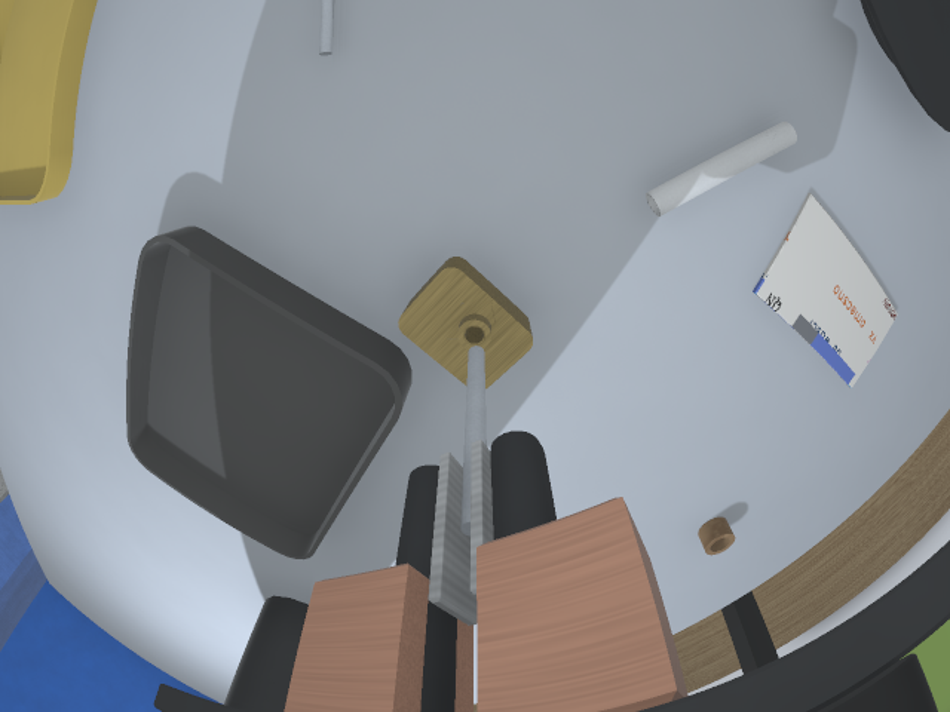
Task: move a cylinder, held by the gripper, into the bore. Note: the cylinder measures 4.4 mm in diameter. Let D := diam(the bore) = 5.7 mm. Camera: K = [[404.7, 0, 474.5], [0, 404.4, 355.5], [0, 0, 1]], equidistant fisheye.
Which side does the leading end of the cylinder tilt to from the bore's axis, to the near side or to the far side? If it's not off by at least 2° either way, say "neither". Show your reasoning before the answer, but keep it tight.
Leading end at [476, 353]
30 mm back along its center line: [475, 424]
If it were straight, that would be at [469, 416]
The difference has a component of 7.8 px to the far side
At about 3.95 px/mm, that's 7.8 / 3.95 = 2.0 mm
Its rear end leans asin(2.0 / 30) = 4° that way, so its leading end points to the near side
=> Near side
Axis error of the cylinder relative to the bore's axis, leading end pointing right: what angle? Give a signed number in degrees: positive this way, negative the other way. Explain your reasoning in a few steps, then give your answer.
Leading end at [476, 353]
30 mm back along its center line: [475, 424]
If it were straight, that would be at [469, 416]
The difference has a component of 6.7 px right
At about 4.87 px/mm, that's 6.7 / 4.87 = 1.4 mm
Its rear end leans asin(1.4 / 30) = 3° that way, so its leading end points left
=> -3
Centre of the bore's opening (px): [474, 335]
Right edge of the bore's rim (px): [483, 336]
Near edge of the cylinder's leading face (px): [477, 345]
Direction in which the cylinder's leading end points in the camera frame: [0.01, -0.50, 0.87]
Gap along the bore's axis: 13.3 mm
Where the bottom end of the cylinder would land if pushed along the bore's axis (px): [478, 333]
